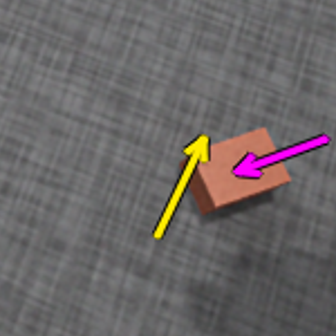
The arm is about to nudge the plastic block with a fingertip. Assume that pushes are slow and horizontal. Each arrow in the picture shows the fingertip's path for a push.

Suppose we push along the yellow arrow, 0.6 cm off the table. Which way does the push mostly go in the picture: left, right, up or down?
up

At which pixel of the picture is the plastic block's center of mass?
(233, 171)

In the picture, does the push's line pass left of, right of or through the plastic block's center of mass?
Left of it

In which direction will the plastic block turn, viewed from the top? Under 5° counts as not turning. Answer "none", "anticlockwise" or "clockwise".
clockwise
